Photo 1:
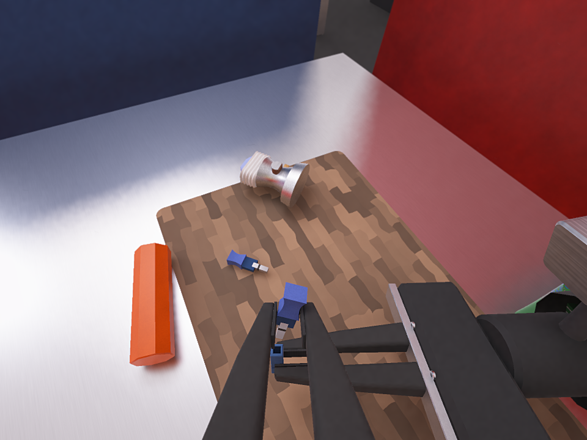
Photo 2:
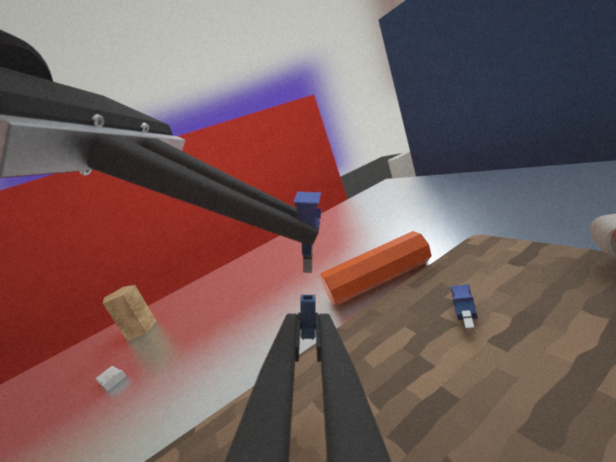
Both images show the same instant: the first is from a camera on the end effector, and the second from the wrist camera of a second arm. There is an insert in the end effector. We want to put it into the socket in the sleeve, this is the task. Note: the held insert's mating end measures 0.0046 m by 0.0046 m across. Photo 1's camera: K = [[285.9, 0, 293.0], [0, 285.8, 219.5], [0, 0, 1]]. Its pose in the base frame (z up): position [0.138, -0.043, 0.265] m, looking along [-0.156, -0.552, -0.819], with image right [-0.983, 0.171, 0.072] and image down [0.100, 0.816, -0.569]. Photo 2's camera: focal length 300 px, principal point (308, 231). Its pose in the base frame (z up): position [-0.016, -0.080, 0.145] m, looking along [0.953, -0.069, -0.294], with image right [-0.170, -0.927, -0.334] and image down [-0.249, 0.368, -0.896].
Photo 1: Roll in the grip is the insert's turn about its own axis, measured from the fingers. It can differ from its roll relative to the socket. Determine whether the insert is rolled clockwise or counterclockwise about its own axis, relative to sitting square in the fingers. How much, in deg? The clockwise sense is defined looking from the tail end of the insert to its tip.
Unclear from this view: somewhere between 34.0° clockwise and 1.0° clockwise. I'd look again from closer, or from another side.
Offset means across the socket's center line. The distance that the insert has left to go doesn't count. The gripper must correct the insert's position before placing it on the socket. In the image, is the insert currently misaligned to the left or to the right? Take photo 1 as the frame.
To the right
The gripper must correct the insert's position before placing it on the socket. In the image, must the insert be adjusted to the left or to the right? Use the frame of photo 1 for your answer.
To the left
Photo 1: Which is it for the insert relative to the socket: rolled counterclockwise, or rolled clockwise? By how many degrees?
Unclear from this view: somewhere between 20.0° clockwise and 13.0° counterclockwise. A closer look or another angle would help.
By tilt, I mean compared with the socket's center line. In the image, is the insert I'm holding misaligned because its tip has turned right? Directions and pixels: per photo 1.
No
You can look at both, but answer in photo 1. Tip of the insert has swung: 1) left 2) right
1
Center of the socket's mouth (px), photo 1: (276, 349)
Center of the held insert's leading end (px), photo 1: (279, 335)
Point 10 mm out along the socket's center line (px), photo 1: (276, 340)
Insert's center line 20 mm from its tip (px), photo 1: (286, 315)
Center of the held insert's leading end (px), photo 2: (307, 270)
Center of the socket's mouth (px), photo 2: (308, 297)
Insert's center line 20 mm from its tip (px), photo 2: (307, 236)
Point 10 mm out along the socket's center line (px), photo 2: (308, 280)
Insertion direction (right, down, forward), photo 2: [0.00, 0.97, 0.25]
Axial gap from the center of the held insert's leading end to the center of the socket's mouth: 16 mm
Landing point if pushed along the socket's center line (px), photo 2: (307, 299)
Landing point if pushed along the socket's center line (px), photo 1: (279, 349)
